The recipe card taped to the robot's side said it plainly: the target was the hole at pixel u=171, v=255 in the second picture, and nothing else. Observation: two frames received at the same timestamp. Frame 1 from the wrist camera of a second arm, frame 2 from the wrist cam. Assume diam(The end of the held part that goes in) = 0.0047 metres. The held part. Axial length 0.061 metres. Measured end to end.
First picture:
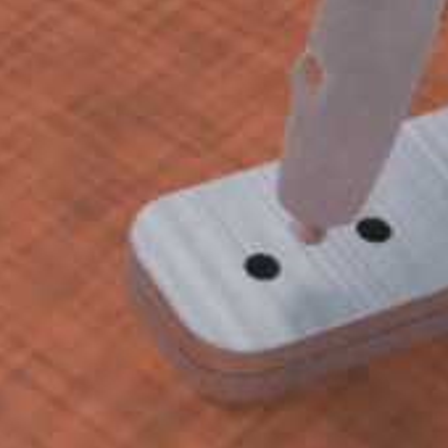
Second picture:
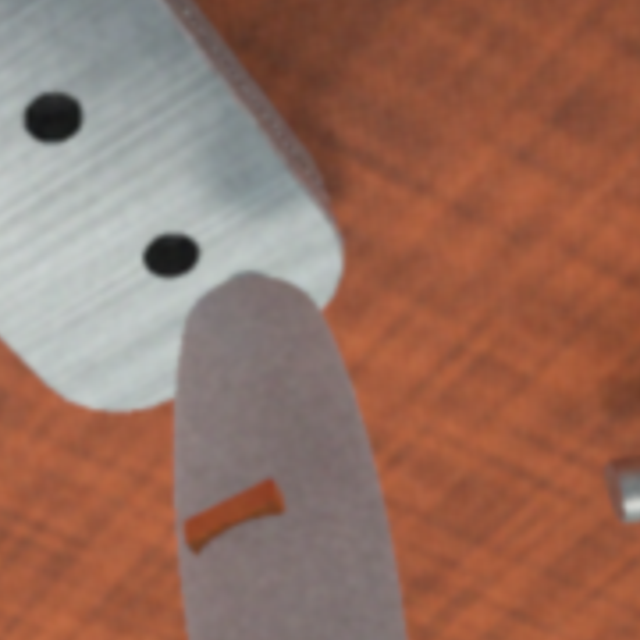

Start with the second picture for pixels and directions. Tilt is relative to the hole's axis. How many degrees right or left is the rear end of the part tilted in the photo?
4° left.
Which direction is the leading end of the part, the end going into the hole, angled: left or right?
right
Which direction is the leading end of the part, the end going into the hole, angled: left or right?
right
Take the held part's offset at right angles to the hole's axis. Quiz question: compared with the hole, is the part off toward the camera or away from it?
Toward it
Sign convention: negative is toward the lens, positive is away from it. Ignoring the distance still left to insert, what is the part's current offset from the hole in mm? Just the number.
-3.1
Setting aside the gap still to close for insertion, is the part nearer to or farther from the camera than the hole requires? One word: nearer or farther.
nearer
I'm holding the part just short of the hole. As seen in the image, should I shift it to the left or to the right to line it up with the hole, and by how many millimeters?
To the left, 5.3 mm
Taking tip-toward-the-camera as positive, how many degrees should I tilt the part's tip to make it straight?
5 degrees
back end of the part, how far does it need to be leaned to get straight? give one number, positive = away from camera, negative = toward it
+5°
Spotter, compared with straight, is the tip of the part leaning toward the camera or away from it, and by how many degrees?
Away from the camera, 5°
